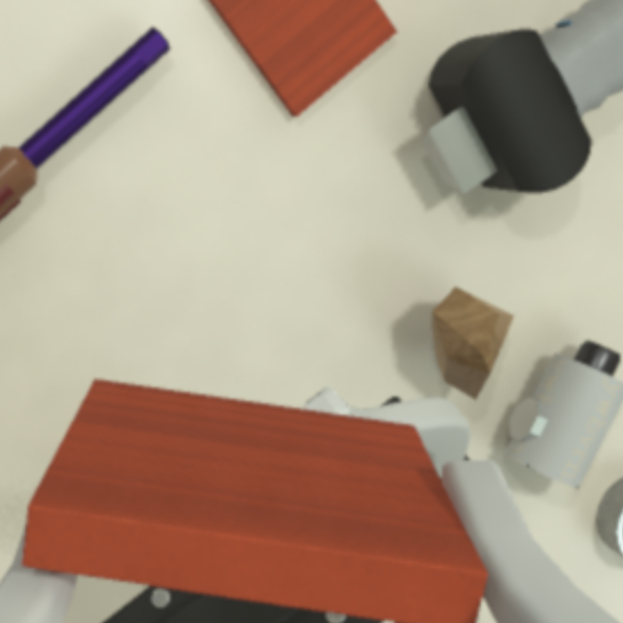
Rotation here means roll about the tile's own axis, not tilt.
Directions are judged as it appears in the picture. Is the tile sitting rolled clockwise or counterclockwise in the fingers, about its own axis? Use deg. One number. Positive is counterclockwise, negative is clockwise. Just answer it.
-12
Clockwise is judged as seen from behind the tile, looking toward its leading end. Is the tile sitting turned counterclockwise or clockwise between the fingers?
Clockwise
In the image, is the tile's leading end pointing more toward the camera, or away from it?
Away
